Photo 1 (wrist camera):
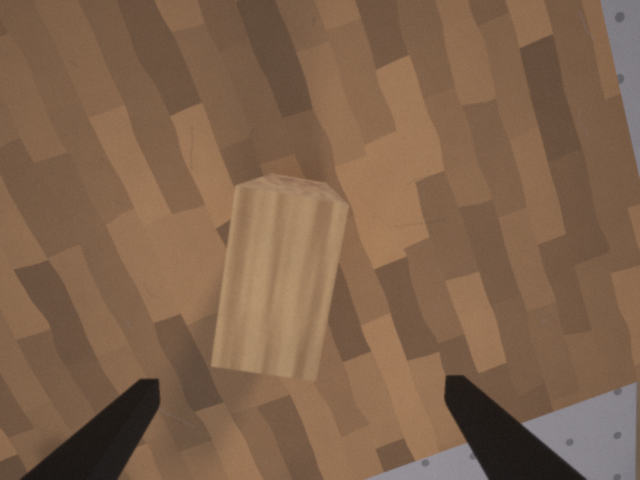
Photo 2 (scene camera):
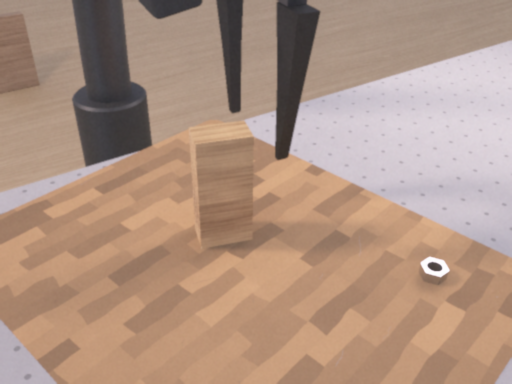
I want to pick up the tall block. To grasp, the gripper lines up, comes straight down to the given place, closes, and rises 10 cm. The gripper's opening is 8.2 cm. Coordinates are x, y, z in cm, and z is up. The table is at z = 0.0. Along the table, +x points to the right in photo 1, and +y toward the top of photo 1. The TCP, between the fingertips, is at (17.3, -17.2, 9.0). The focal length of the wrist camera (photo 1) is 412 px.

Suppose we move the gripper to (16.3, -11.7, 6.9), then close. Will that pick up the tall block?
Yes.

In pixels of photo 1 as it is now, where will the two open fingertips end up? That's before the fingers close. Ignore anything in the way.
(139, 191) and (402, 193)

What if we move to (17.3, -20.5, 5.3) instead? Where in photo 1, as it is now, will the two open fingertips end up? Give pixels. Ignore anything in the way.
(199, 414) and (408, 411)

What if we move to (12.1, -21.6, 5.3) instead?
(65, 445) and (277, 442)
